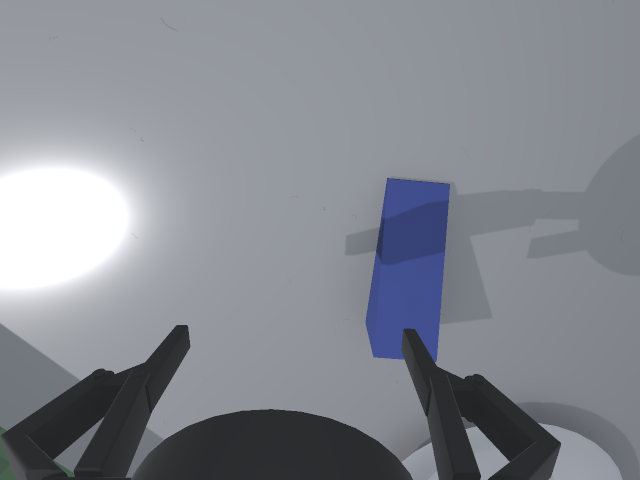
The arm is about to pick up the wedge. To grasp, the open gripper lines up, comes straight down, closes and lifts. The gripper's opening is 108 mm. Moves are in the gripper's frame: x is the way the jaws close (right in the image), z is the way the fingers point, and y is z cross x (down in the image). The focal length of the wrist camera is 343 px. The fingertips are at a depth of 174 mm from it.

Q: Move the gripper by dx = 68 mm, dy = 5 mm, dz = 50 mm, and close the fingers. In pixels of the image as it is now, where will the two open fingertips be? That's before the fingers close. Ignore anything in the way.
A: (321, 299) and (487, 302)

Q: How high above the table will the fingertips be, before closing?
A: 29 mm

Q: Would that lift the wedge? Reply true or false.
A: true

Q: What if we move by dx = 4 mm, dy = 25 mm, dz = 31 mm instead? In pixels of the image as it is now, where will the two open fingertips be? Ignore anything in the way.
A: (218, 342) and (394, 345)

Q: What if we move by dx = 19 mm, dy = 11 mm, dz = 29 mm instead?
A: (240, 324) and (420, 327)

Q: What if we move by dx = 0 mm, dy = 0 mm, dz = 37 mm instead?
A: (211, 300) and (388, 303)
